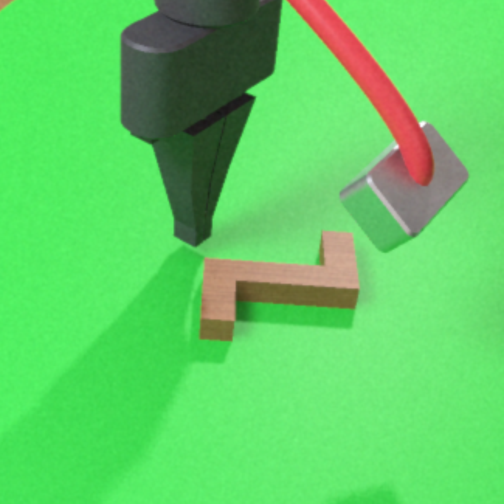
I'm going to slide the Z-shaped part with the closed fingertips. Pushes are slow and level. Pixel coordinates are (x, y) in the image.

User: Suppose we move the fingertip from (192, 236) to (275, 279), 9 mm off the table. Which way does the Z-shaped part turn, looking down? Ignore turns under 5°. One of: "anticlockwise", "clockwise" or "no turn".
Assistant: anticlockwise
